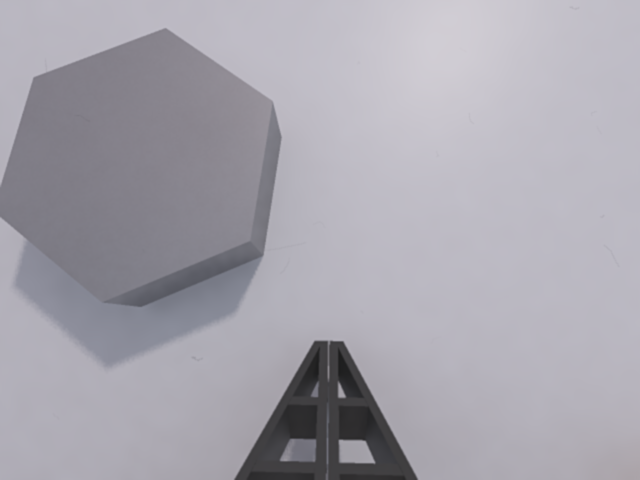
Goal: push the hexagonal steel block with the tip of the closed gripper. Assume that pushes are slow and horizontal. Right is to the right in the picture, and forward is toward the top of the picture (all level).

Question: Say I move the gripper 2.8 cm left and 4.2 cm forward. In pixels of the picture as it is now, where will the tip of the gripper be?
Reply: [237, 214]

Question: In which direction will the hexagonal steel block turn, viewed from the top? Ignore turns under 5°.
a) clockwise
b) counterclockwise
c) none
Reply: b

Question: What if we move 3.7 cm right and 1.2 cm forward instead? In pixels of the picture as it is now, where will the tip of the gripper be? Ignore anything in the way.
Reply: [459, 312]

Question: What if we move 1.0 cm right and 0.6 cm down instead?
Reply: [362, 355]

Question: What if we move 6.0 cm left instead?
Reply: [116, 355]

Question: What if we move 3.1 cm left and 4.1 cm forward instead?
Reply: [225, 215]
